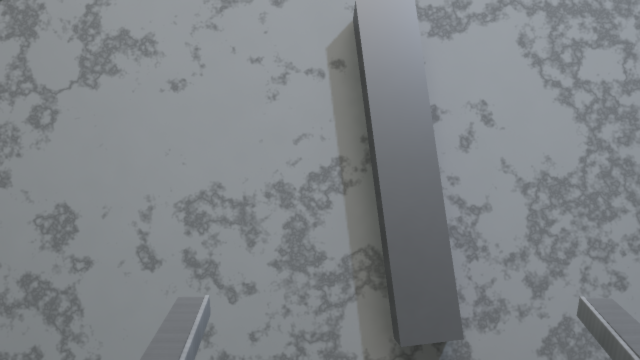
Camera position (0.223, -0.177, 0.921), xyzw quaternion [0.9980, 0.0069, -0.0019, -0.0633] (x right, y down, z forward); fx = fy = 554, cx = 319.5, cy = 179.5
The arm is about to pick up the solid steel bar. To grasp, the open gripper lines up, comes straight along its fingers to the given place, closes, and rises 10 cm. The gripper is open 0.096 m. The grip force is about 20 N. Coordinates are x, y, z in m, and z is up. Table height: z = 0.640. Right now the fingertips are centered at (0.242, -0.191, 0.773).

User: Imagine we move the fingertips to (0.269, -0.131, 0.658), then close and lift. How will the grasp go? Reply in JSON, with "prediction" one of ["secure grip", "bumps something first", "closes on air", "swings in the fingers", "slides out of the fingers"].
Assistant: {"prediction": "secure grip"}
